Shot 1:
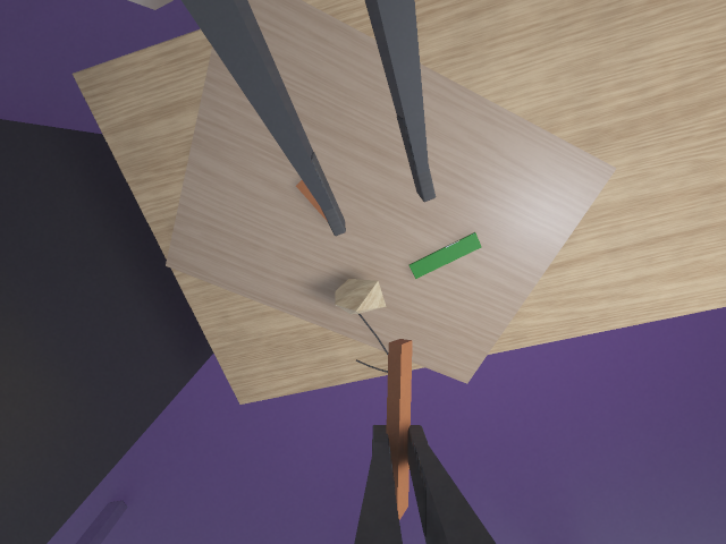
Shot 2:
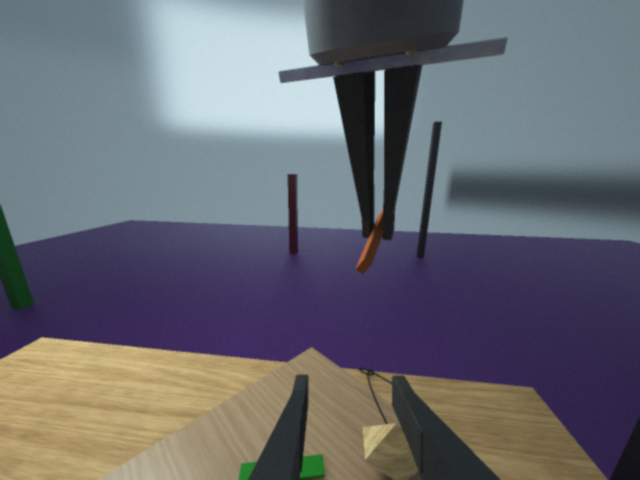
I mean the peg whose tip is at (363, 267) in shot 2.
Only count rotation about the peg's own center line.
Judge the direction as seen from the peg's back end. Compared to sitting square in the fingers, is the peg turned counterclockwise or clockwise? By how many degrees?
counterclockwise, 32 degrees
